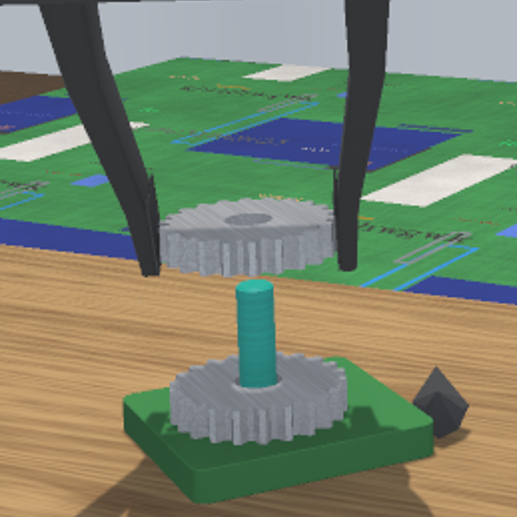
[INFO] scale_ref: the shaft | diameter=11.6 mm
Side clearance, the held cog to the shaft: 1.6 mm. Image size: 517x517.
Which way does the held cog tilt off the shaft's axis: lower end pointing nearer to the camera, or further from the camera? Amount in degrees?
0 deg
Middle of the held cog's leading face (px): (249, 252)
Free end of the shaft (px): (254, 283)
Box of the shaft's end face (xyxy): [238, 279, 270, 288]
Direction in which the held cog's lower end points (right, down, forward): [0.03, 0.99, 0.10]
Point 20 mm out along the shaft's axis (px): (251, 219)
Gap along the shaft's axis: 9.9 mm
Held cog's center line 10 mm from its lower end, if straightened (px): (248, 220)
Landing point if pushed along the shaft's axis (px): (251, 283)
